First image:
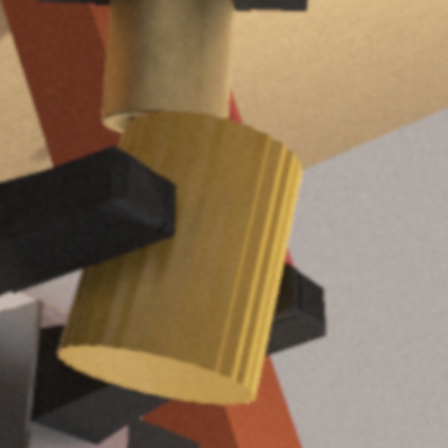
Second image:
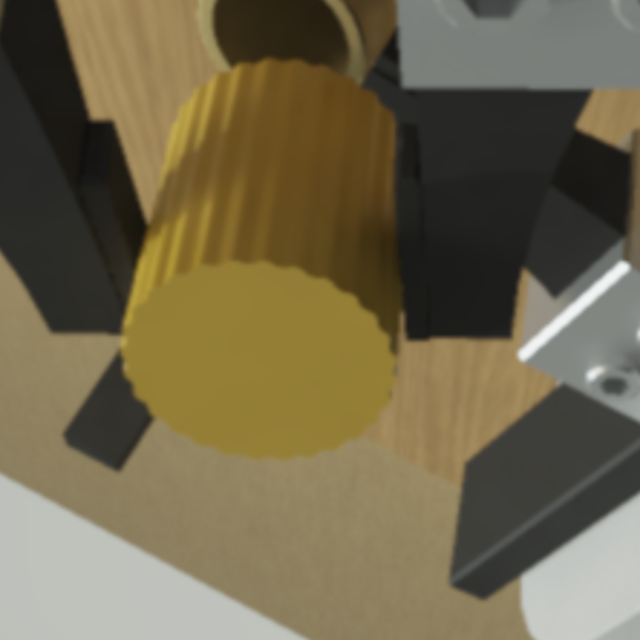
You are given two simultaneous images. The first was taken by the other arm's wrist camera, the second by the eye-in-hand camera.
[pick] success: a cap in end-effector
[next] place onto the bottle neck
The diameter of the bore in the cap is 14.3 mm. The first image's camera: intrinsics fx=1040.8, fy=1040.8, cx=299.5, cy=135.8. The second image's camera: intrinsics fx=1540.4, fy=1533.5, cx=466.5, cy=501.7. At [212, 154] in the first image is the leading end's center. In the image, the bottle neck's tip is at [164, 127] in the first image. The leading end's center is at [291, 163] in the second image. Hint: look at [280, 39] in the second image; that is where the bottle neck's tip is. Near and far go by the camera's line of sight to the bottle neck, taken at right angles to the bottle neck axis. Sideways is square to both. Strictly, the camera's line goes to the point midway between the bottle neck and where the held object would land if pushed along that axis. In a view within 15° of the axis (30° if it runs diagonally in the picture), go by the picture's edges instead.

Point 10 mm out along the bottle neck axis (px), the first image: [158, 222]
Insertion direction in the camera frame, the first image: [0.04, -0.98, 0.21]
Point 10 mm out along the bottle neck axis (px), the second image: [226, 114]
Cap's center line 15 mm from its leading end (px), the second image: [270, 295]
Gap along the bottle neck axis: 3.8 mm
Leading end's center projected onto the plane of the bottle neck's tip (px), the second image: [309, 135]
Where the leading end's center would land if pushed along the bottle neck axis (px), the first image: [214, 116]
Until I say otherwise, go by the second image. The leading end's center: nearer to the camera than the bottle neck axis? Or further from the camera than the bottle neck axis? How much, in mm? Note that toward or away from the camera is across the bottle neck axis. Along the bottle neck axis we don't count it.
5.8 mm further
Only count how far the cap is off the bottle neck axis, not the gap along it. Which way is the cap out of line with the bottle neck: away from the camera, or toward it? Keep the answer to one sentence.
It is out of line away from the camera.
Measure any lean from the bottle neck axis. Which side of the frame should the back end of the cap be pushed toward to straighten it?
Left
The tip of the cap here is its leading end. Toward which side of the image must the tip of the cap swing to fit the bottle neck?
Right
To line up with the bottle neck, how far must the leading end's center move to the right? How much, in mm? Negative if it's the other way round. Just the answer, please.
-5.6
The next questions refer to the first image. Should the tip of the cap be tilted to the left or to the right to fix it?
The tip should be tilted to the left.
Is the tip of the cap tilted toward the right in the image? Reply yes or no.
yes
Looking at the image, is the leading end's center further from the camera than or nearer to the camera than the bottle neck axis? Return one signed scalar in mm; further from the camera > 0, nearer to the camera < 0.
-6.4
